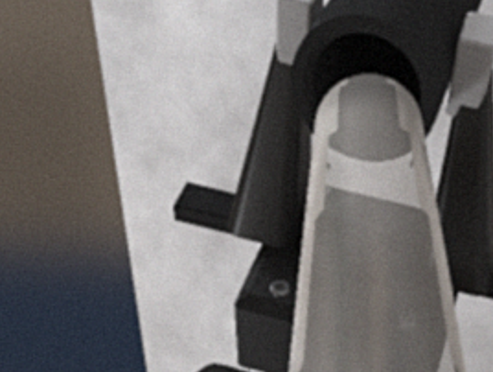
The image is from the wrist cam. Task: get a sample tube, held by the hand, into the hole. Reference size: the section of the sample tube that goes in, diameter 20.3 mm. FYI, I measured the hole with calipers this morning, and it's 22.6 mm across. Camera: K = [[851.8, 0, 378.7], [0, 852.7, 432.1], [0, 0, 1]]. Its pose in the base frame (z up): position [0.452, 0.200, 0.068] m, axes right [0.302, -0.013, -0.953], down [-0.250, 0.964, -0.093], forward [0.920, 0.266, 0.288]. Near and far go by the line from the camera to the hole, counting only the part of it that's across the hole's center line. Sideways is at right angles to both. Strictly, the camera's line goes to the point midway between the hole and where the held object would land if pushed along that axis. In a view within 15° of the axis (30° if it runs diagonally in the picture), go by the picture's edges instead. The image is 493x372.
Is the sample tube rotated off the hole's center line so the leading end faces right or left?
Left
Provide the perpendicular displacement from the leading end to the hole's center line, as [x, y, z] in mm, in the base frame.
[-0.6, -0.7, 3.9]
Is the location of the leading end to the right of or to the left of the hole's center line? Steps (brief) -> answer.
Leading end at (368, 128), hole at (364, 93)
Gap along the axis ≈ 12.1 mm
Pushed straight in, it lands at (383, 96)
Its miss has a component of 19.3 px right
Scale that way ≈ 5.1 px/mm
Offset = 19.3 / 5.1 = 3.8 mm
Answer: Right
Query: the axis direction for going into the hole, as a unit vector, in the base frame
[0.83, -0.55, 0.02]
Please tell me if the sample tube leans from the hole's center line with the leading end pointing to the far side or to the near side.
Far side
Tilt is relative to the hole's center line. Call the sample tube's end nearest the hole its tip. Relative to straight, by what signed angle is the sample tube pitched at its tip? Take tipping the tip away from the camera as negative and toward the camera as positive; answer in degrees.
-16°
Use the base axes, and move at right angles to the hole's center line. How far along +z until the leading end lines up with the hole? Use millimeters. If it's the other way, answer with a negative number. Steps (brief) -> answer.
Move right ≈ -3.8 mm, along [0.32, 0.46, -0.83]
Move to the far side ≈ 1.4 mm, along [0.45, 0.70, 0.56]
z: -3.8 × -0.83 + 1.4 × 0.56 = 3.9 mm
Answer: 3.9
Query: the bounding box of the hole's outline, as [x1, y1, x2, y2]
[310, 36, 419, 144]
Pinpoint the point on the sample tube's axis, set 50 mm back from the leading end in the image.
(372, 249)
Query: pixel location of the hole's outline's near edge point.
(387, 44)
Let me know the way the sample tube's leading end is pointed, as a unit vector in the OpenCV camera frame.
[-0.02, -0.63, 0.78]
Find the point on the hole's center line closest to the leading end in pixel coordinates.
(348, 124)
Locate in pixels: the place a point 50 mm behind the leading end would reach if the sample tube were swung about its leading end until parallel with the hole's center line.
(288, 297)
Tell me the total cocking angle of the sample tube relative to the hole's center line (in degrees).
19°
